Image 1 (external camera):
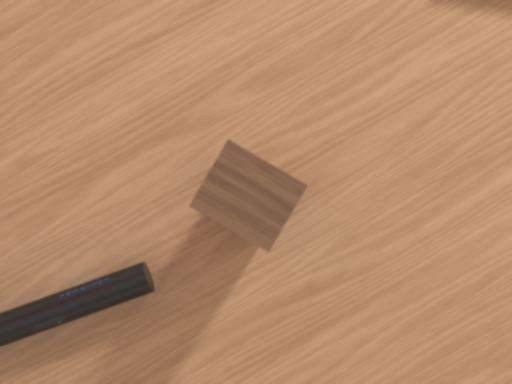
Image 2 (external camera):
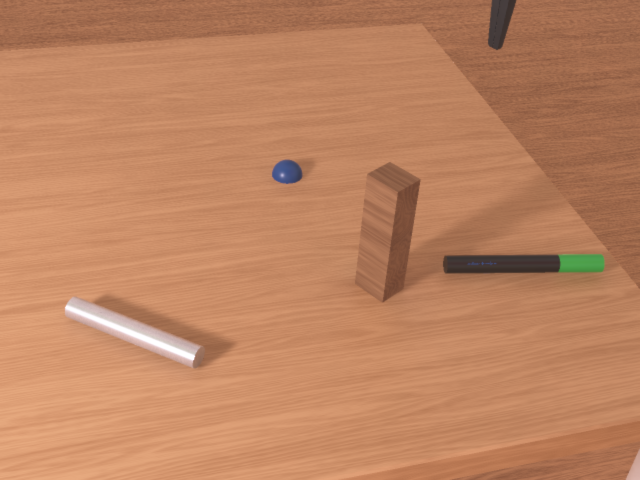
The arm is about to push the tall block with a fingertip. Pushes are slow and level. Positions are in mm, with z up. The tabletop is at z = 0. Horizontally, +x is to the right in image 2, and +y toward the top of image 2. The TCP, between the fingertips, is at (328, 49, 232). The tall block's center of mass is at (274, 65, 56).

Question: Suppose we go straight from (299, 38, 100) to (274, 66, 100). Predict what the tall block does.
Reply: It starts to tip over.
